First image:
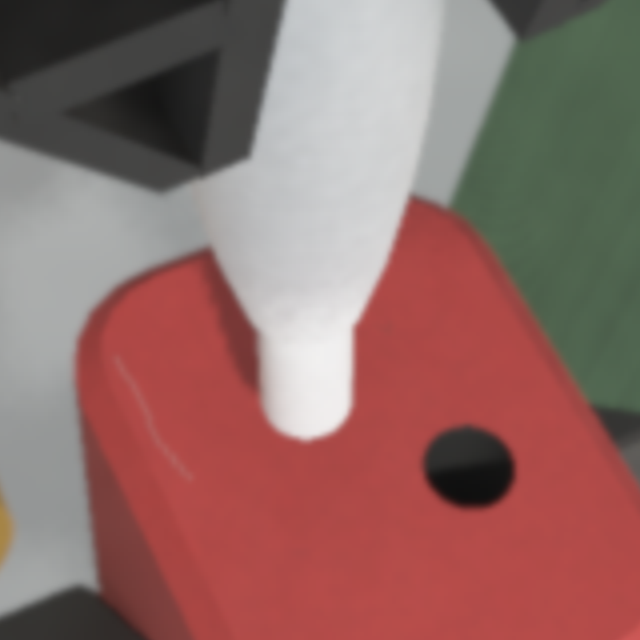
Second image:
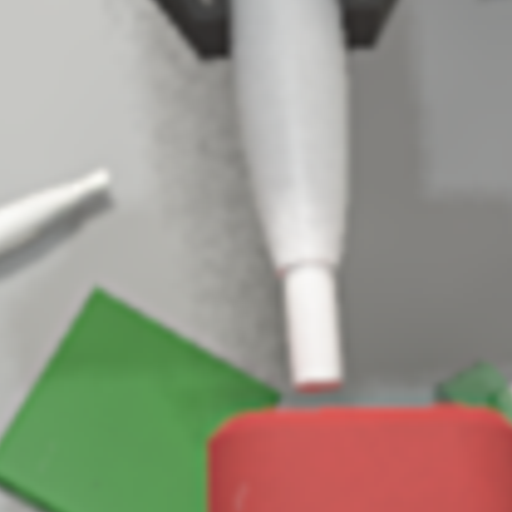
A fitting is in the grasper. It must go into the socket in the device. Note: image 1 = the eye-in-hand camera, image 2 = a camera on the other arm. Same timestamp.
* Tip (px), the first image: (306, 399)
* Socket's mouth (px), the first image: (469, 467)
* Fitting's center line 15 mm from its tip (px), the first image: (302, 217)
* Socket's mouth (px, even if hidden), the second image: (412, 436)
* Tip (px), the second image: (318, 385)
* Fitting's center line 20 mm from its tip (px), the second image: (296, 149)
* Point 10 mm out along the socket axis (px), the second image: (407, 309)
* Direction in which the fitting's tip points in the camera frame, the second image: [0.09, 0.97, -0.24]
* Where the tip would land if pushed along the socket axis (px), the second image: (319, 449)
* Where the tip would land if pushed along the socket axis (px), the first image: (299, 449)
